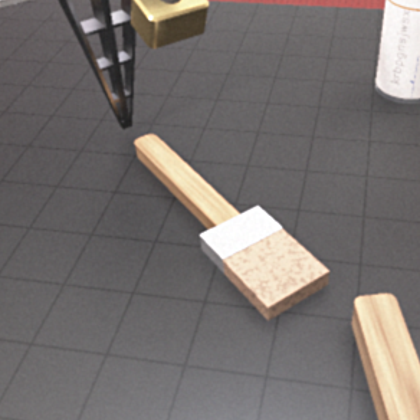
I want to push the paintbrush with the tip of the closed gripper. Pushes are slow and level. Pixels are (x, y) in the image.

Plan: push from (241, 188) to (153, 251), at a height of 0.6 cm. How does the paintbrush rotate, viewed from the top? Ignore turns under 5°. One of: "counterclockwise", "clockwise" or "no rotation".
counterclockwise
